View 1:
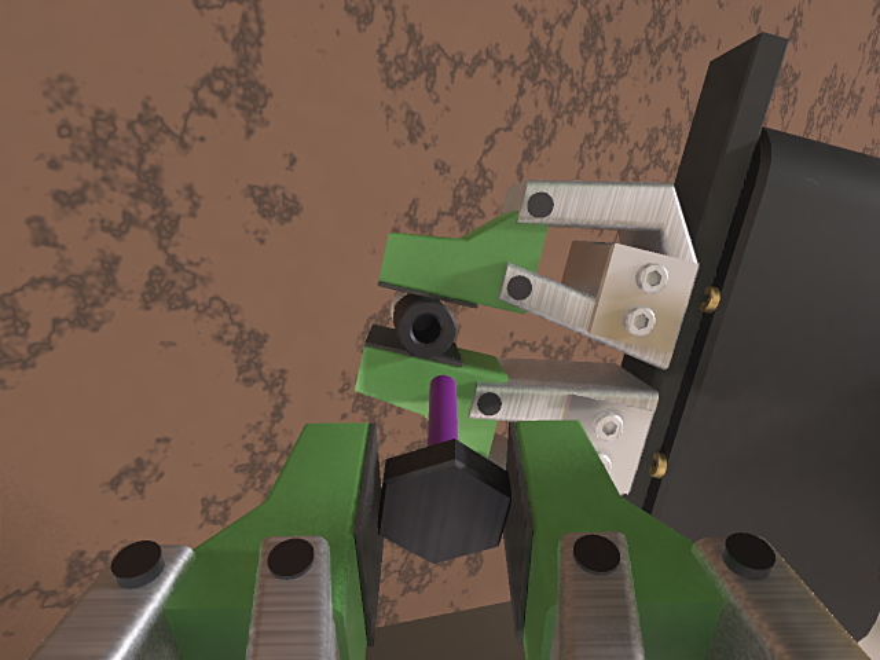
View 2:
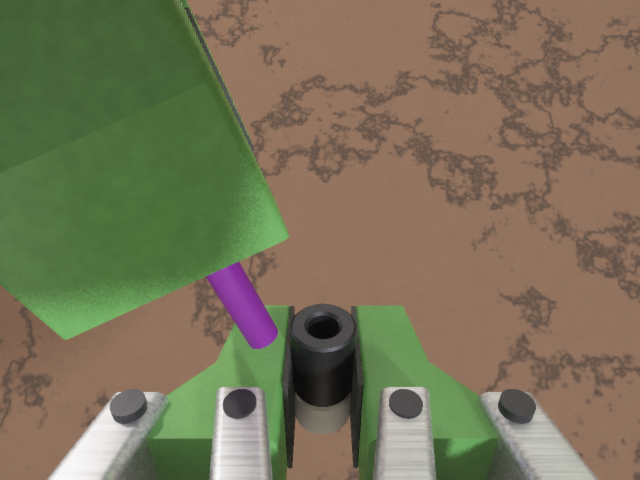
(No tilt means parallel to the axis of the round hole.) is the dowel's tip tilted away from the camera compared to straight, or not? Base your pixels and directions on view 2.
no
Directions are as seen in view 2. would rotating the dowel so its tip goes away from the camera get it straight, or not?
yes
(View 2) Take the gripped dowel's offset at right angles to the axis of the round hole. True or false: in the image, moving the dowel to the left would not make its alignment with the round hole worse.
False
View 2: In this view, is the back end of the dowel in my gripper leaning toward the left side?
Yes
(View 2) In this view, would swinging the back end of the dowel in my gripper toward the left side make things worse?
Yes
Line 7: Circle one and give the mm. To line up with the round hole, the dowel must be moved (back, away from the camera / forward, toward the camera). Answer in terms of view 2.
Back, away from the camera, 4.0 mm
